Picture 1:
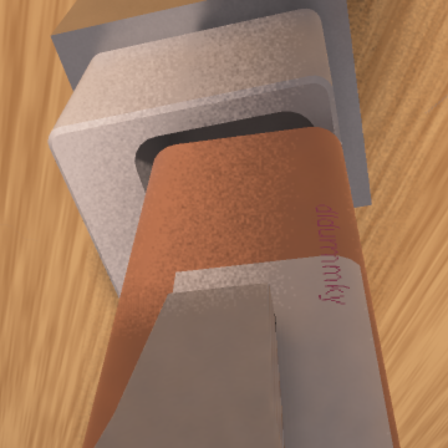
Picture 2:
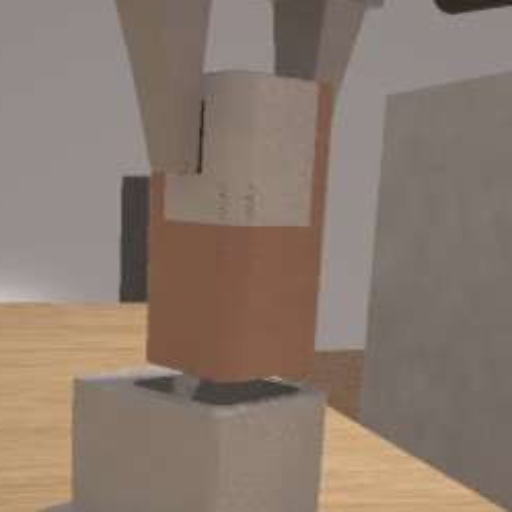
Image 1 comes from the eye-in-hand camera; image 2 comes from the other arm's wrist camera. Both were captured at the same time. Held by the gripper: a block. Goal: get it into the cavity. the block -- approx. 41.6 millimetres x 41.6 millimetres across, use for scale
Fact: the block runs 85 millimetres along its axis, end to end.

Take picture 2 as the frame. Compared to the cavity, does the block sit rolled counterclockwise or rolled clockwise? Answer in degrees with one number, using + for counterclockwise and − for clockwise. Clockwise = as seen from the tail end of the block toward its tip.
-4
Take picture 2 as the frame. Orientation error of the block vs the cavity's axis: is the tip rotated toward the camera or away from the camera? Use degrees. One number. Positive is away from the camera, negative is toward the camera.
1
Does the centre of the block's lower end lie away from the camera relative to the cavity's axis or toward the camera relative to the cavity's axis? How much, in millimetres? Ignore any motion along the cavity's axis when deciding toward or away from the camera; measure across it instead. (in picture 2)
Toward, 2.6 mm
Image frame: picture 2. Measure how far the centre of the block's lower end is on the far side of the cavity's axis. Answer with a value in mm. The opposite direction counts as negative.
-2.6
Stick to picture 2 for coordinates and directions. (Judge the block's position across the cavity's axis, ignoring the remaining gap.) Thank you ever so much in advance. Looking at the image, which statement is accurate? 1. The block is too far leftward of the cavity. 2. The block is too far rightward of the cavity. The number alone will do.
2
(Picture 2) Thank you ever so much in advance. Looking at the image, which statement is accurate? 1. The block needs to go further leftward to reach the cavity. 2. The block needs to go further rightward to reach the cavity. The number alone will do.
1
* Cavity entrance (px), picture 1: (239, 204)
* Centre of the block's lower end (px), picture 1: (256, 217)
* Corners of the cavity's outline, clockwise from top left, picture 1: (126, 142), (312, 105), (338, 259), (180, 285)
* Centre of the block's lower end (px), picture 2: (229, 364)
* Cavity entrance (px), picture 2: (216, 386)
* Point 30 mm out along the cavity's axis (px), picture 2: (221, 293)
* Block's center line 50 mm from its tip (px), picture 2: (237, 204)
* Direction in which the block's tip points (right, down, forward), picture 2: [-0.04, 0.97, 0.25]
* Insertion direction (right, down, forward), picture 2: [-0.04, 0.97, 0.24]
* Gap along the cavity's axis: 7.7 mm
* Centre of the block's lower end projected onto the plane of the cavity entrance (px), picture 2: (228, 388)
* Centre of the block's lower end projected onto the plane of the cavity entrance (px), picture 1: (256, 199)
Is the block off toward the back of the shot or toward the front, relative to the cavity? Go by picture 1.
Toward the front
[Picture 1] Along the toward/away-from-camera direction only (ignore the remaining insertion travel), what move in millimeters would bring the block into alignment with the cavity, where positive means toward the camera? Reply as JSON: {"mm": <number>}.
{"mm": -1.7}
